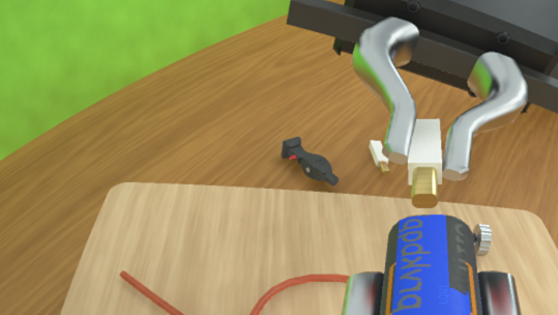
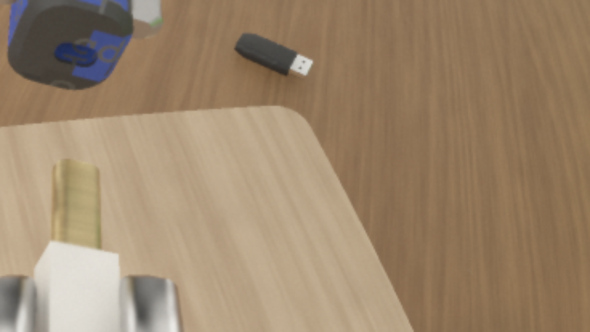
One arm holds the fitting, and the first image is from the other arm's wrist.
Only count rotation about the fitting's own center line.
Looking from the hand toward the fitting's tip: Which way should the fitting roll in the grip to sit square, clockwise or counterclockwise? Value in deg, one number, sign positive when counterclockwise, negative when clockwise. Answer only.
20
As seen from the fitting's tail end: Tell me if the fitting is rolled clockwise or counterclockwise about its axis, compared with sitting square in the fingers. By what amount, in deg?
clockwise, 20°
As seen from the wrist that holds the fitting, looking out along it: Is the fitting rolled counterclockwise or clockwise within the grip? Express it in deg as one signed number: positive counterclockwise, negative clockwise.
-20
